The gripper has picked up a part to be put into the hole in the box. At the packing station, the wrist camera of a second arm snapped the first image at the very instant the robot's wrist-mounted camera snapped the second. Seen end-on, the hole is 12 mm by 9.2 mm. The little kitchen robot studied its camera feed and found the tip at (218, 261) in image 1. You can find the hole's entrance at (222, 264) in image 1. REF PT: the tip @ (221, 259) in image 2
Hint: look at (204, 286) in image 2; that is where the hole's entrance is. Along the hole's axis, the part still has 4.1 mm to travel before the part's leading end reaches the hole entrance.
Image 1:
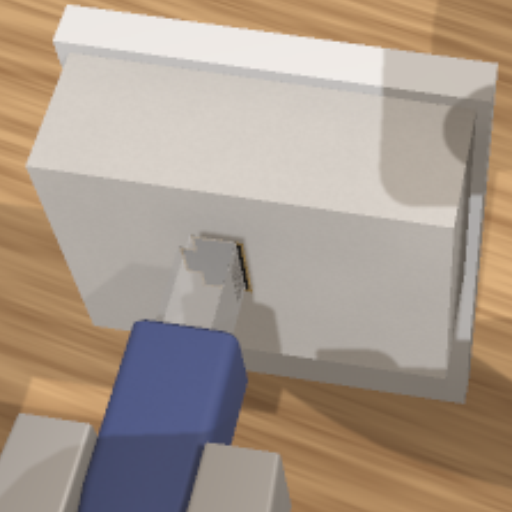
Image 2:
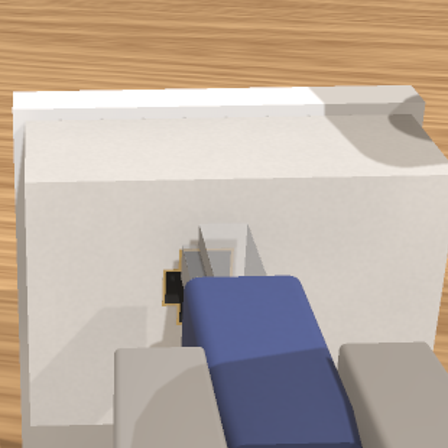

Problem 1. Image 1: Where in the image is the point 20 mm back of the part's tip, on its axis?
(184, 381)
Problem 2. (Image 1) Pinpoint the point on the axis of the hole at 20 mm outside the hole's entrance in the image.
(189, 379)
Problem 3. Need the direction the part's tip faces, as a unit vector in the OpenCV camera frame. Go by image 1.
[0.16, -0.89, 0.43]
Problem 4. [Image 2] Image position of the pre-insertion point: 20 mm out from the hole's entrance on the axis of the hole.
(227, 371)
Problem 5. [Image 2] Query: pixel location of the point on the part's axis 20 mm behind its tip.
(246, 344)
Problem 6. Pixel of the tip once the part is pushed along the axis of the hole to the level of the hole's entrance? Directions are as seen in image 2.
(216, 244)
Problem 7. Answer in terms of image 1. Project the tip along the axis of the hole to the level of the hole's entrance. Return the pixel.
(225, 238)
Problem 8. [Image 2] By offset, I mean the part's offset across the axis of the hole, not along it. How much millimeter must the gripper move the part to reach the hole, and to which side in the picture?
3.3 mm to the left
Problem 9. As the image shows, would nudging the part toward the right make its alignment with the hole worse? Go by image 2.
Yes
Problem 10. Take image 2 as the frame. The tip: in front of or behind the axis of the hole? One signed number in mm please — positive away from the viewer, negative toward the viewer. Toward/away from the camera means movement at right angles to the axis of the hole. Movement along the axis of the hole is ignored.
-6.4
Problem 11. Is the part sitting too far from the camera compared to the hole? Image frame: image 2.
No
